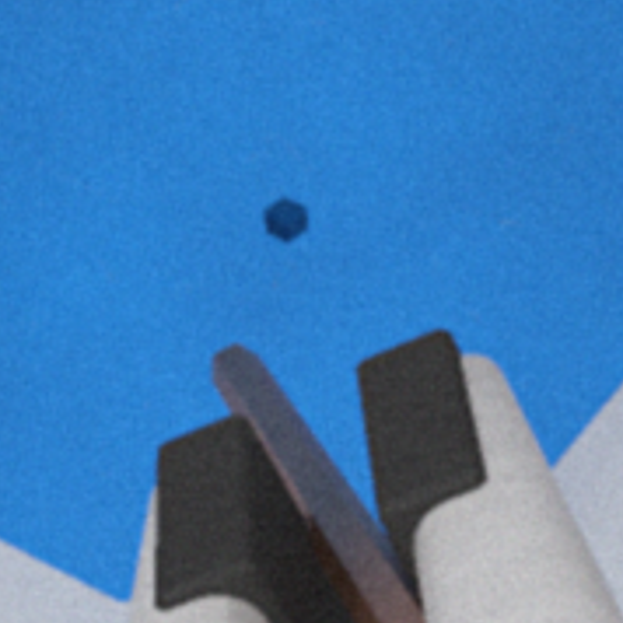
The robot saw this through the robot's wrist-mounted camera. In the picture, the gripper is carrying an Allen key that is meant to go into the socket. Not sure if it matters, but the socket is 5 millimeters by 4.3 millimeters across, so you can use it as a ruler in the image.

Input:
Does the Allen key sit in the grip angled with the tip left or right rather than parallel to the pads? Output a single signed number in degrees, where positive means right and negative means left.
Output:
-15
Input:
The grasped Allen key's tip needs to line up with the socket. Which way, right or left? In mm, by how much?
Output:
Right, 4.3 mm
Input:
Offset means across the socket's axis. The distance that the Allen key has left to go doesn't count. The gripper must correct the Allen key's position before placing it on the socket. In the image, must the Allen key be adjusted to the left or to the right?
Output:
To the right
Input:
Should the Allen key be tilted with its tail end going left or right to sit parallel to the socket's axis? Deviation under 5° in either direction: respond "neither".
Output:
Left
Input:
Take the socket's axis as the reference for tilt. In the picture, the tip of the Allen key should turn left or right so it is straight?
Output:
right
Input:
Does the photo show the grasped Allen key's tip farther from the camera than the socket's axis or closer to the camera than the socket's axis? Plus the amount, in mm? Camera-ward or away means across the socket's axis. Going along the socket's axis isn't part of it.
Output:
Closer, 5.7 mm
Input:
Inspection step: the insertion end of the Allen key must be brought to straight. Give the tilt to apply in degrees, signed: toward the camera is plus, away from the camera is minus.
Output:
10°
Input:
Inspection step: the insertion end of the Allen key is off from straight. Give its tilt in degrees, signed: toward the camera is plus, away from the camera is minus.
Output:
-10°
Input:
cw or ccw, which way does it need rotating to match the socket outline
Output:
ccw
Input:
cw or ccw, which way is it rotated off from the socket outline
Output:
cw
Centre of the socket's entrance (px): (286, 220)
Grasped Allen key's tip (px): (234, 366)
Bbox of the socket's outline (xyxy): [264, 197, 308, 242]
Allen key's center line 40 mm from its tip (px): (366, 570)
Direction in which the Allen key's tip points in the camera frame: [-0.22, -0.40, 0.89]
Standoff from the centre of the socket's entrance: 45.1 mm
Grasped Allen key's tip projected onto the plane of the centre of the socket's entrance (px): (244, 163)
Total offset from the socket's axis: 7.1 mm
